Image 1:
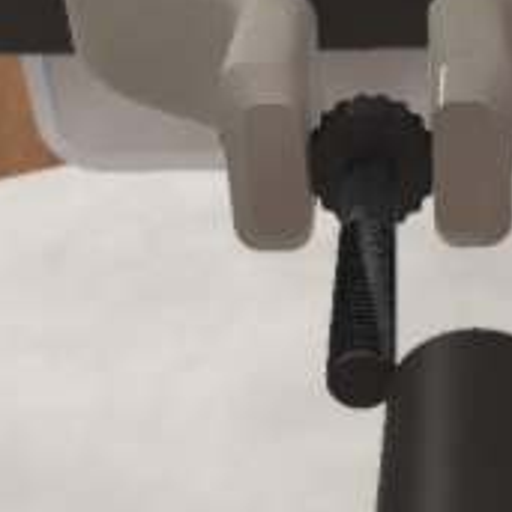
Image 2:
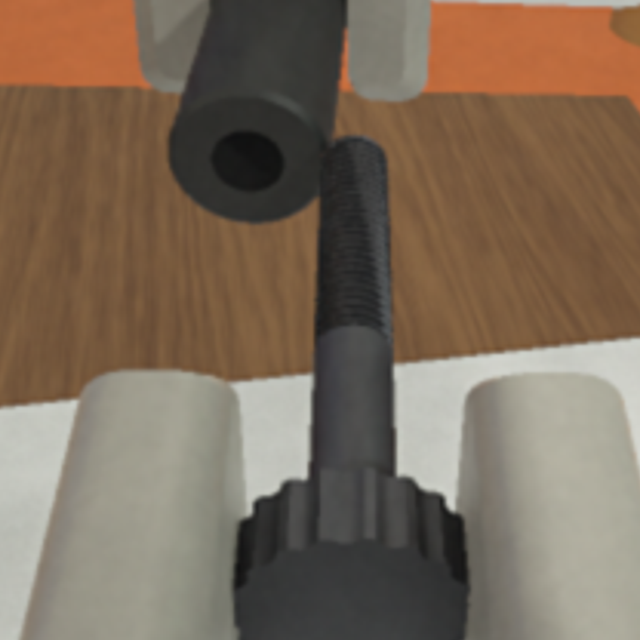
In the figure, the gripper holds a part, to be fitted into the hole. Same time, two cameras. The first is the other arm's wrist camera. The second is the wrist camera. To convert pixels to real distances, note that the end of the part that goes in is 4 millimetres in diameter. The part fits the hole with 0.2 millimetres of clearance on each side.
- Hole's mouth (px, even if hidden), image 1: (475, 397)
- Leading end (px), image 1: (360, 382)
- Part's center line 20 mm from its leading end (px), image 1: (368, 217)
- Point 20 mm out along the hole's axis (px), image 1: (475, 222)
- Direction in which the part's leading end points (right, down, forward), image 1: [0.04, 0.58, -0.81]
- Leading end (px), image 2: (354, 160)
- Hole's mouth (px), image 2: (247, 161)
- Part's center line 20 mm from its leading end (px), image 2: (353, 412)
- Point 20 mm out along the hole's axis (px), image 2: (195, 400)
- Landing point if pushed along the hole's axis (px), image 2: (354, 156)
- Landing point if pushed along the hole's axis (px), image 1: (360, 387)

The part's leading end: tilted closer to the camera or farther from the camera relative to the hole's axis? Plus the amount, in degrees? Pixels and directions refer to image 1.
1.7 degrees closer

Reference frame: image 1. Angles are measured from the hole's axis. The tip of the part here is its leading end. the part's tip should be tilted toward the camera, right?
no

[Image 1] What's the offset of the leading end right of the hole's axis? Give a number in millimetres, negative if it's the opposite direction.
-6.4

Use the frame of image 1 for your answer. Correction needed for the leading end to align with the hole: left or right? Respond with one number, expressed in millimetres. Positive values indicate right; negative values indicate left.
6.4
